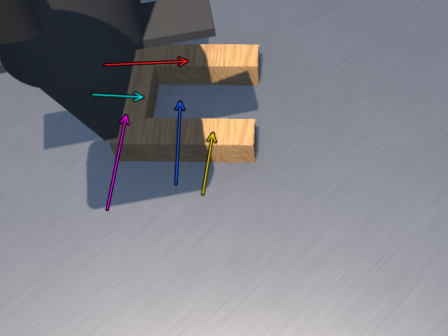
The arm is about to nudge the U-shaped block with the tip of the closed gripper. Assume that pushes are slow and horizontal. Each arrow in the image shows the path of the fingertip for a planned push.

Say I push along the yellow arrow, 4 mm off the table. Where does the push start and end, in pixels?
From [202, 194] to [212, 133]

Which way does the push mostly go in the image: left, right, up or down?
up

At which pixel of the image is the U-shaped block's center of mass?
[179, 100]

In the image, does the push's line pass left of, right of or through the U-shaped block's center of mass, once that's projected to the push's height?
Right of it

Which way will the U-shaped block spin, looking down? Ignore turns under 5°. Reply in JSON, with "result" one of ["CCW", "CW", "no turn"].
{"result": "CCW"}
